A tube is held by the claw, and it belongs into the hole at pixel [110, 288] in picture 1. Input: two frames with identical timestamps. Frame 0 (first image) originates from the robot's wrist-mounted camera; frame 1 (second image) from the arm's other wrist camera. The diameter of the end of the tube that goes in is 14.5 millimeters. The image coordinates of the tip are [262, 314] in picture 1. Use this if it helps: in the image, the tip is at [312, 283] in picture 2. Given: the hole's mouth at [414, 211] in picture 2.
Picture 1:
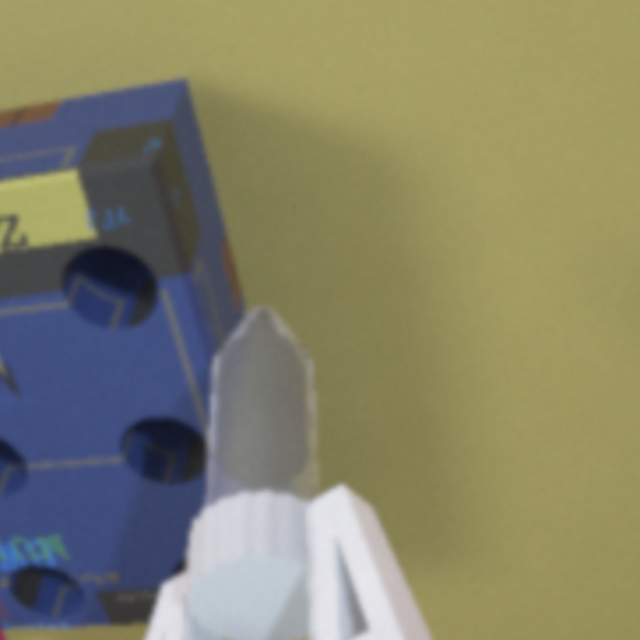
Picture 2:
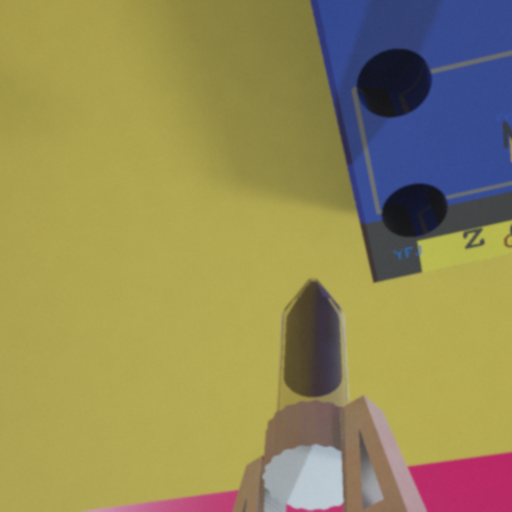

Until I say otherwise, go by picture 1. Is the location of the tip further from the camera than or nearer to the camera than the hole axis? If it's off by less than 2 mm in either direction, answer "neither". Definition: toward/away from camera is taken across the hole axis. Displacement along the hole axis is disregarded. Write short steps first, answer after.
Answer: Picture 1: tip at [262, 314], hole at [110, 288]
Picture 2: tip at [312, 283], hole at [414, 211]
Let g be the gap along the axis, d the offset away from picture 1's camera, and s the offset to the right in picture 1
s ≈ 25.2 mm
In picture 1 it looks -4.3 mm out along the axis: 0.58 g + 0.81 d - 0.09 s = -4.3
In picture 2 it looks 9.1 mm out along the axis: 0.63 g - 0.65 d - 0.43 s = 9.1
Solving: g = 16.7 mm, d = -14.5 mm
=> nearer
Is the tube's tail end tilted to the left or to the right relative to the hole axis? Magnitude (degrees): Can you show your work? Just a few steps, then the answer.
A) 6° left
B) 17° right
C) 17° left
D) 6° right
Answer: Tip at [262, 314]
50 mm back along its center line: [262, 568]
If it were straight, that would be at [226, 548]
The difference has a component of 41.4 px to the right
At about 8.27 px/mm, that's 41.4 / 8.27 = 5.0 mm
Its tail end leans asin(5.0 / 50) = 6° that way, so its tip points to the left
=> D
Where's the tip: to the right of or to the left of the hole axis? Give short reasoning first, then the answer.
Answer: Tip at [262, 314], hole at [110, 288]
Gap along the axis ≈ 16.9 mm
Pushed straight in, it lands at [271, 257]
Its miss has a component of 148.3 px to the right
Scale that way ≈ 5.88 px/mm
Offset = 148.3 / 5.88 = 25.2 mm
=> right
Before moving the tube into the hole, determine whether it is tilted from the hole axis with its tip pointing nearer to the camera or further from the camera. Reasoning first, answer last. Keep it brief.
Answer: If it were straight, the tube would be seen about 35° from end-on
It's seen about 38° from end-on
Its tail end leans 38 - 35 = 3° further from the camera, so its tip points nearer to the camera
=> nearer
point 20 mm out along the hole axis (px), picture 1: [85, 356]
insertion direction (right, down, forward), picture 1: [0.09, -0.46, 0.88]
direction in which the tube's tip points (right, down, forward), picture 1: [0.00, -0.52, 0.85]
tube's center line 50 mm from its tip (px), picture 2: [313, 453]
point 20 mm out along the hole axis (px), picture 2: [431, 261]
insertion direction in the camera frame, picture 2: [-0.09, -0.58, 0.81]
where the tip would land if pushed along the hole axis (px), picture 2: [307, 240]
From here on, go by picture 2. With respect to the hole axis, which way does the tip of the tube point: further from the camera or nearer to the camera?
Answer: further
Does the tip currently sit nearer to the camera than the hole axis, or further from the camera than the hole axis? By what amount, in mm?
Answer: further, 1.7 mm
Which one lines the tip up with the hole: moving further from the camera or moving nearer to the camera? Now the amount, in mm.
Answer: nearer, 1.7 mm
